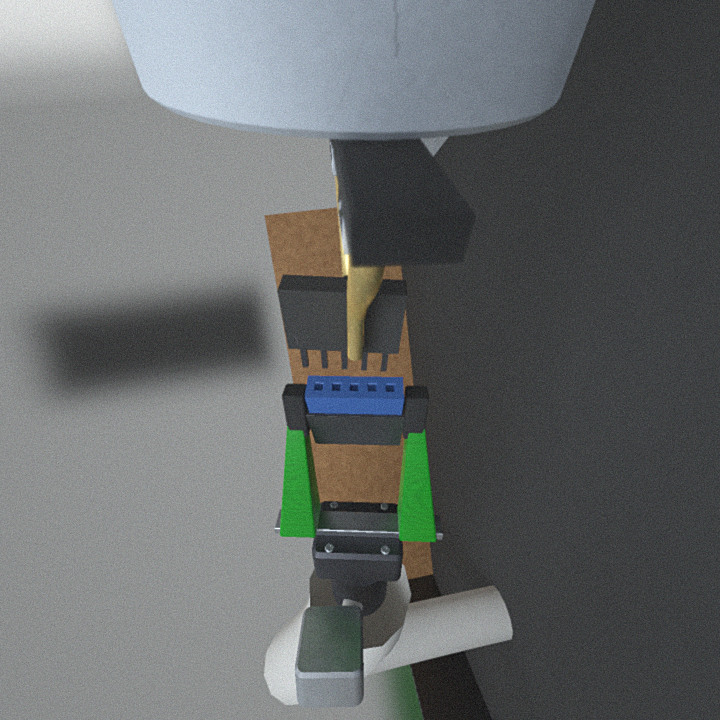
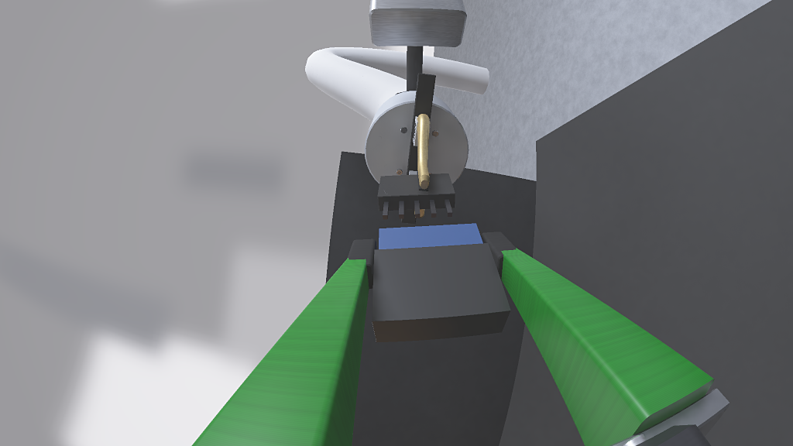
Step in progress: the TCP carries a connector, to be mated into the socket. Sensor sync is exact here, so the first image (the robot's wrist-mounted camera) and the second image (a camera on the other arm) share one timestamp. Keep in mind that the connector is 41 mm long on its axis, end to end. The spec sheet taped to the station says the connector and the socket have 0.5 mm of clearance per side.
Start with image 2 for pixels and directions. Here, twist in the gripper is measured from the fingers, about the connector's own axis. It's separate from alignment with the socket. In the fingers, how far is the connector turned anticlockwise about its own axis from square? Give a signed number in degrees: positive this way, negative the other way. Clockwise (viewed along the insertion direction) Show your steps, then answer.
Across its leading end, its midline runs from x=382, y=217 to x=452, y=214
Square in the fingers, that would run from x=382, y=212 to x=451, y=219
So it's rolled about 9° clockwise
Answer: -9

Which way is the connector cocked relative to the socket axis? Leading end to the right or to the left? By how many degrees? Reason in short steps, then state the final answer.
Leading end at x=417, y=216
30 mm back along its center line: x=415, y=188
If it were straight, that would be at x=413, y=184
The difference has a component of 1.5 px to the right
At about 1.74 px/mm, that's 1.5 / 1.74 = 0.9 mm
Its back end leans asin(0.9 / 30) = 2° that way, so its leading end points to the left
Answer: 2° left

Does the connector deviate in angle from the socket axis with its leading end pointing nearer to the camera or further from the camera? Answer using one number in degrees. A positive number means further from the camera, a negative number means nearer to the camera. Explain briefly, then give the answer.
Leading end at x=417, y=216
30 mm back along its center line: x=415, y=188
If it were straight, that would be at x=413, y=184
The difference has a component of 4.8 px further from the camera
At about 1.47 px/mm, that's 4.8 / 1.47 = 3.3 mm
Its back end leans asin(3.3 / 30) = 6° that way, so its leading end points nearer to the camera
Answer: -6
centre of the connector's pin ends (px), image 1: x=344, y=367
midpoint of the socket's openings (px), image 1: x=354, y=387
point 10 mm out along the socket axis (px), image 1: x=353, y=374
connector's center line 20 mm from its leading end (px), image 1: x=344, y=331
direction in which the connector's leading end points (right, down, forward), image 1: [-0.02, 0.67, 0.74]
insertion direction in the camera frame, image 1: [0.02, 0.59, 0.81]
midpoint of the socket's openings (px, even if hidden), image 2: x=428, y=235
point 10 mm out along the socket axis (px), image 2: x=425, y=221
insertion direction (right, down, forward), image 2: [0.03, 0.63, -0.77]
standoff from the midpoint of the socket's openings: 15.2 mm
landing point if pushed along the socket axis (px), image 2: x=420, y=236
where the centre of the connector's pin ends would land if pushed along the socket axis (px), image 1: x=346, y=386

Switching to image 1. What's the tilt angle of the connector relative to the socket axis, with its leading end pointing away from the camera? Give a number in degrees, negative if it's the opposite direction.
-6

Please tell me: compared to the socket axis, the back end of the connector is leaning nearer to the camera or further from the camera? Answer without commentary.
further
